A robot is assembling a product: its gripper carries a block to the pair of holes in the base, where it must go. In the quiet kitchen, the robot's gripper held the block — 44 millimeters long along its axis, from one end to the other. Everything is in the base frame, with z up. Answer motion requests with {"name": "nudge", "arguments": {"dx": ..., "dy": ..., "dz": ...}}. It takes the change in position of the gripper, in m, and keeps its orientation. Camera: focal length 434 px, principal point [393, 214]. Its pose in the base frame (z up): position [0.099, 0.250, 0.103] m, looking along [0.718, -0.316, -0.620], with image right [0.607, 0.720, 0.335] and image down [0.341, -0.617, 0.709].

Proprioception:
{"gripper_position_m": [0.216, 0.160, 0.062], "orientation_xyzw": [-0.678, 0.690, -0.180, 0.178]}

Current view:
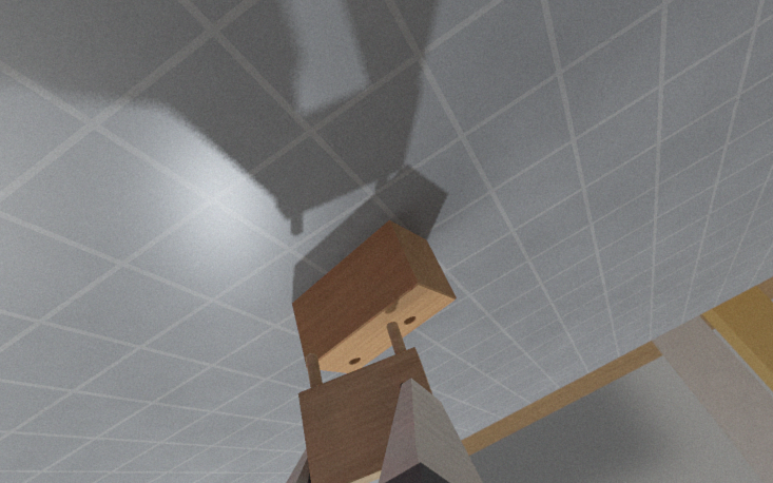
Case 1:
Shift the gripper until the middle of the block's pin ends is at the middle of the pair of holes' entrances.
{"name": "nudge", "arguments": {"dx": 0.020, "dy": -0.001, "dz": -0.003}}
